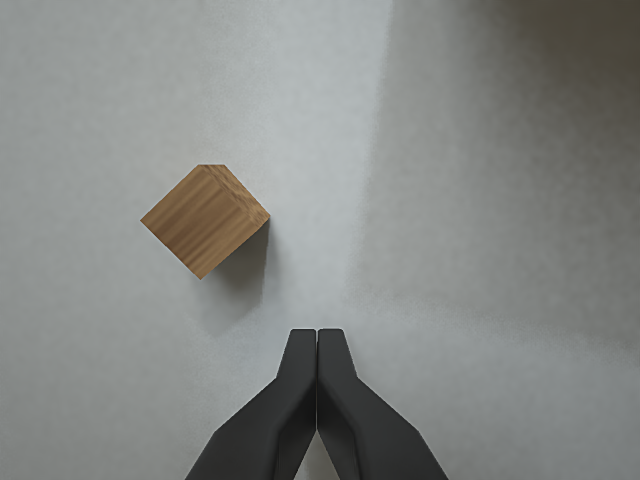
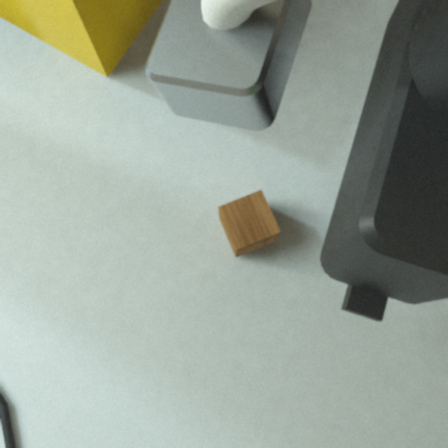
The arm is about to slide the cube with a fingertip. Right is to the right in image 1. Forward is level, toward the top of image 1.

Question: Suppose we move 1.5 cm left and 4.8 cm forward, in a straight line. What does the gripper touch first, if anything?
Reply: The cube

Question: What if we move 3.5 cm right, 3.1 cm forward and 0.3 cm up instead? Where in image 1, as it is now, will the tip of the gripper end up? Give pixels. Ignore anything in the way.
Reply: [426, 274]
